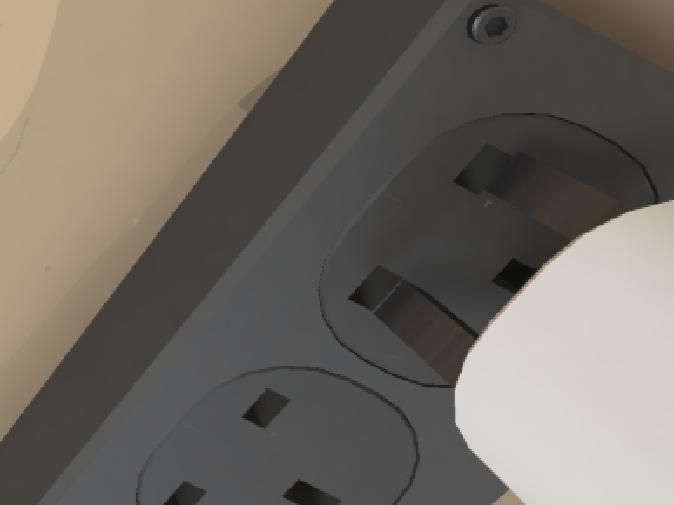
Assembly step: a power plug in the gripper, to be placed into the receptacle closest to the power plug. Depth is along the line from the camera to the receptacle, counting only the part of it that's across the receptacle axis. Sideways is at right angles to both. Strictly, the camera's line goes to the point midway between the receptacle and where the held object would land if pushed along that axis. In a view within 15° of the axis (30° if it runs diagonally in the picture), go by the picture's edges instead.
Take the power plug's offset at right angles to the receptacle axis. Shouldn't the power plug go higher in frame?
No

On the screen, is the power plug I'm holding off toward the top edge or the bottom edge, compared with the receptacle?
top

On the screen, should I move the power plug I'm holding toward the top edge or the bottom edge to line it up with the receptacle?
bottom

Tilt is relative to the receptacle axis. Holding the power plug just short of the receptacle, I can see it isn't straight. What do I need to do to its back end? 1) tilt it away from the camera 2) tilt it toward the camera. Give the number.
2

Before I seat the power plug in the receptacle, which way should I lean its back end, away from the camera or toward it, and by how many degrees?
Toward the camera, by 6 degrees.
